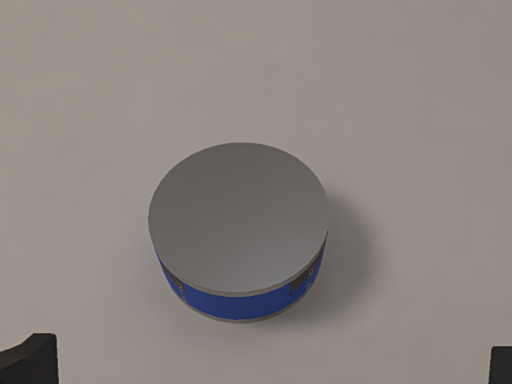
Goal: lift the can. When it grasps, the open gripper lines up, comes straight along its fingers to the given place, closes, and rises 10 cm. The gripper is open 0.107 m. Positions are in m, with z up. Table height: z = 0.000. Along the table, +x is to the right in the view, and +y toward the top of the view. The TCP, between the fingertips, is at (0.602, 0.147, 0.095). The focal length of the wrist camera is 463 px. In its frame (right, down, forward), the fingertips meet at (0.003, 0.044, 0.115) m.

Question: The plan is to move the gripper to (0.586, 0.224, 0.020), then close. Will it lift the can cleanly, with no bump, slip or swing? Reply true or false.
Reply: true
